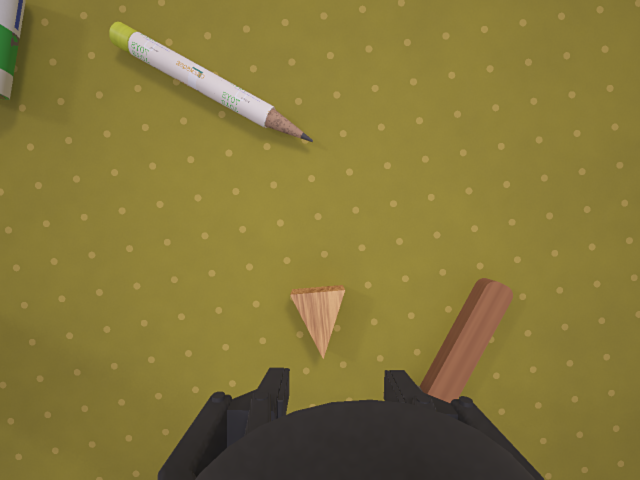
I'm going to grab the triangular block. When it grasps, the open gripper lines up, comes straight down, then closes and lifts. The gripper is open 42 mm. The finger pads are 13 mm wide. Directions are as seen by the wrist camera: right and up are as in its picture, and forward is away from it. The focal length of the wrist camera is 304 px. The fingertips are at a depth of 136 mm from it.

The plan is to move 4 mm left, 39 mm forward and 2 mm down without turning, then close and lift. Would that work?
No

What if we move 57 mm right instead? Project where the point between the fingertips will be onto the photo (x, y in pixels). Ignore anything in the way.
(464, 383)

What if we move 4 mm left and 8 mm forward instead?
(326, 375)

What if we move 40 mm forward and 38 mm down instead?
(332, 415)

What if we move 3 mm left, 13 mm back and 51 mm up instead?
(329, 272)
